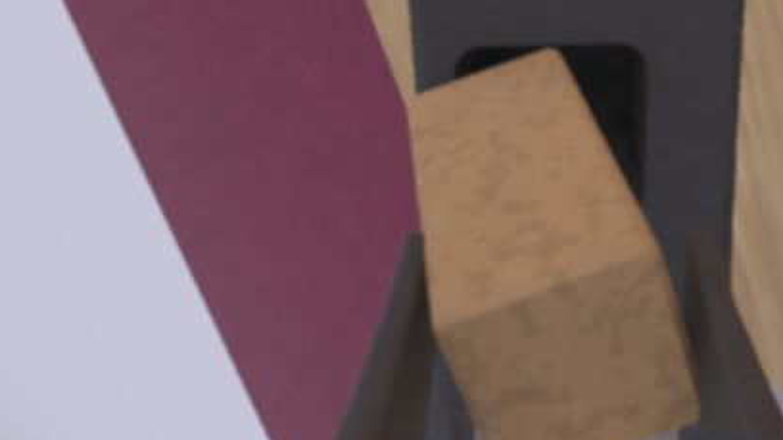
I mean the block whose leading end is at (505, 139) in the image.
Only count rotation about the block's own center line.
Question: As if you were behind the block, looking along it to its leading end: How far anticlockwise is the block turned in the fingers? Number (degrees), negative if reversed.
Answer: 16
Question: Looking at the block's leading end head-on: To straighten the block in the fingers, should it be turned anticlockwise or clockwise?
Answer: Anticlockwise
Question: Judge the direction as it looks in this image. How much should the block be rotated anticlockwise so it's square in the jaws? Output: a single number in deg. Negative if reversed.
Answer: -16
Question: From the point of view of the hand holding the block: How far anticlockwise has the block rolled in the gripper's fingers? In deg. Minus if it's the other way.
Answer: 16
